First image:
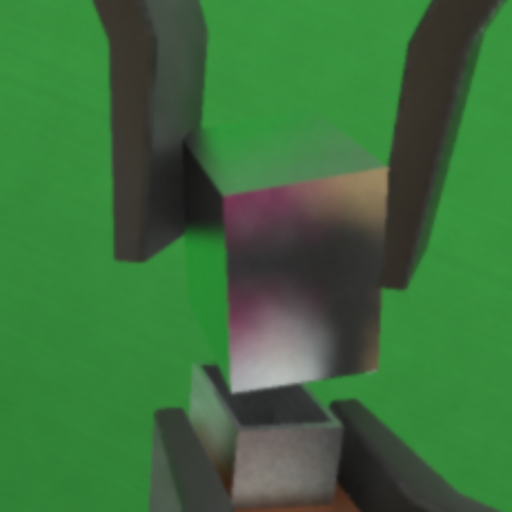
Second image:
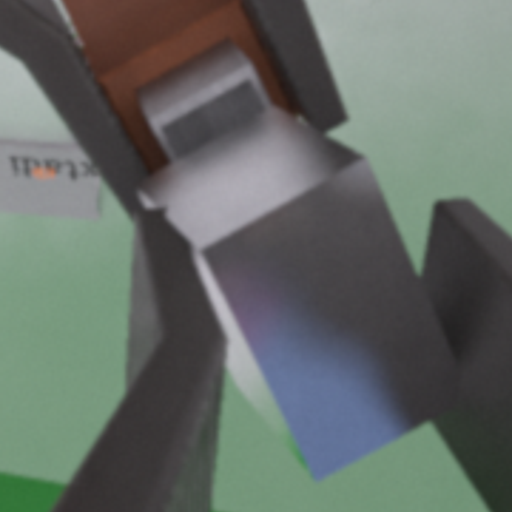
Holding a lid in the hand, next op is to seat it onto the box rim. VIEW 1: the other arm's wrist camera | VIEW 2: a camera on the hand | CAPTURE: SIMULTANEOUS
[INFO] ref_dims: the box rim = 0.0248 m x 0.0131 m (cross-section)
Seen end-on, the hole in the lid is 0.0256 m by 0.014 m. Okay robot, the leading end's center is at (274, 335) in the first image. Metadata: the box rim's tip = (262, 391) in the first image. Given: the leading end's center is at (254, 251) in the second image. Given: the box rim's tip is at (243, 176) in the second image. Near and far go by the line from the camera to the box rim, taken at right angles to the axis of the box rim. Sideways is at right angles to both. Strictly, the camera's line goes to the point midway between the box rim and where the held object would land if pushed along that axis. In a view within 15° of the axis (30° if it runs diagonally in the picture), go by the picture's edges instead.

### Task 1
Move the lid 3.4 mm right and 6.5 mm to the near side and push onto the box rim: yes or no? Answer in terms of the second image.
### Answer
No. Swing the lid's back end 8° left and 4° to the far side, pivoting on its leading end. Roll it 2° counterclockwise, as seen from its back end. Then make that move, and slide it straight on.

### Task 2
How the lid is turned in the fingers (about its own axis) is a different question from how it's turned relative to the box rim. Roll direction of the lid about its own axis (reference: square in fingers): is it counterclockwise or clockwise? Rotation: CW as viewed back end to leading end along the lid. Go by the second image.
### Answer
counterclockwise
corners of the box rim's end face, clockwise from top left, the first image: (192, 362), (282, 357), (343, 426), (238, 431)
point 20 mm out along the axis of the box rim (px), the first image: (277, 243)
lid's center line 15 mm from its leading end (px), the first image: (272, 230)
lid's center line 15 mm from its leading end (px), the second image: (301, 292)
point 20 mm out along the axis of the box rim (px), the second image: (289, 248)
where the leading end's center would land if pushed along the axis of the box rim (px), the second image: (242, 231)
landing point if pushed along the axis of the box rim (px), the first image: (270, 372)

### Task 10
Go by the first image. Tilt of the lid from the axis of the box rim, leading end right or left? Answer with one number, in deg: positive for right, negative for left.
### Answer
6

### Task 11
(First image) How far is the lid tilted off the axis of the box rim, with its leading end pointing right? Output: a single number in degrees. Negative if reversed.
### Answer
6
